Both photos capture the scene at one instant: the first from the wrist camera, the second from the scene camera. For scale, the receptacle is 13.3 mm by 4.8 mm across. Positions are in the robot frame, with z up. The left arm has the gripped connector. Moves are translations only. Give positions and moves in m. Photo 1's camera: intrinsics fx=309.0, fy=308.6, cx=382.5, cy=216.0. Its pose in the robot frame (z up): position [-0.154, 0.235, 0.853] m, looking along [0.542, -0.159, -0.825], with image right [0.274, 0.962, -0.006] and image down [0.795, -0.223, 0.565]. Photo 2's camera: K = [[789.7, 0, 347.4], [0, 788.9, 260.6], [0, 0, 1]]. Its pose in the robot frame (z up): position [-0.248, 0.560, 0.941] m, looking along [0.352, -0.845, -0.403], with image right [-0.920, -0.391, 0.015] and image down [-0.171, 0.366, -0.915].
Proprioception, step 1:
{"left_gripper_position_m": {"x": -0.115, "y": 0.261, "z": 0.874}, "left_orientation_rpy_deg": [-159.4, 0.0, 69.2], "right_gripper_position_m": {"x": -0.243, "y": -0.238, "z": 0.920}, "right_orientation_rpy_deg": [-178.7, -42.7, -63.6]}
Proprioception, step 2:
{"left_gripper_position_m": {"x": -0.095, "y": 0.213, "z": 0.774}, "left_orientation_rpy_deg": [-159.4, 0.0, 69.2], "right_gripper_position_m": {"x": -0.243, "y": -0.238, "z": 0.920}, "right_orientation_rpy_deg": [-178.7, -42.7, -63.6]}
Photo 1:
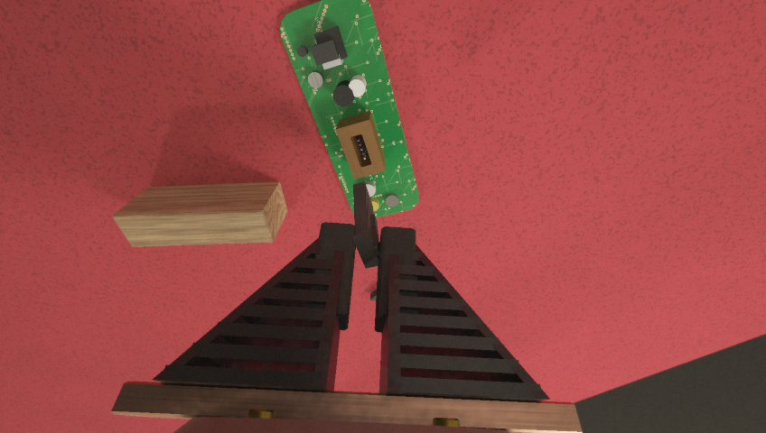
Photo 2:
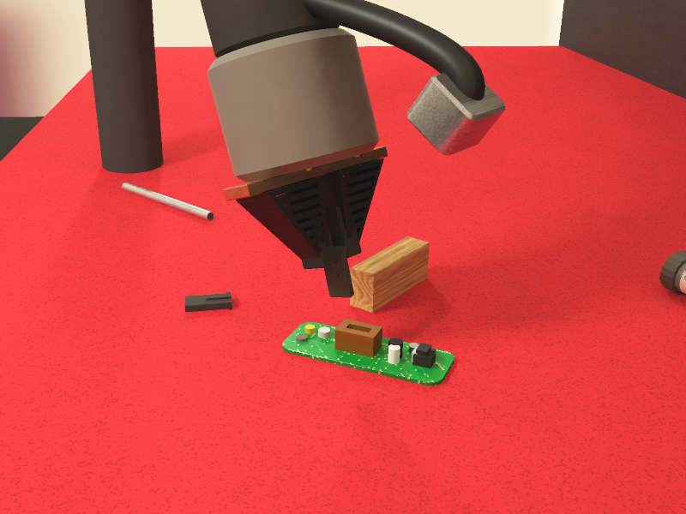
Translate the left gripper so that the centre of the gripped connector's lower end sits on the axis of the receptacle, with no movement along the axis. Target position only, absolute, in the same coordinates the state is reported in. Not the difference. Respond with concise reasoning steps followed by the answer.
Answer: Now at {"x": -0.095, "y": 0.213, "z": 0.774}
Move by {"x": -0.011, "y": 0.002, "z": 0.000}
x: -0.095 - 0.011 = -0.106
y: 0.213 + 0.002 = 0.215
z: 0.774 + 0.000 = 0.774
Answer: {"x": -0.106, "y": 0.215, "z": 0.774}
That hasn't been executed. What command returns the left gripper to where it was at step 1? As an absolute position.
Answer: {"x": -0.115, "y": 0.261, "z": 0.874}
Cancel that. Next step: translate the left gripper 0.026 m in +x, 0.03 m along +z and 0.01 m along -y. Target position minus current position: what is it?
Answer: {"x": 0.026, "y": -0.010, "z": 0.030}
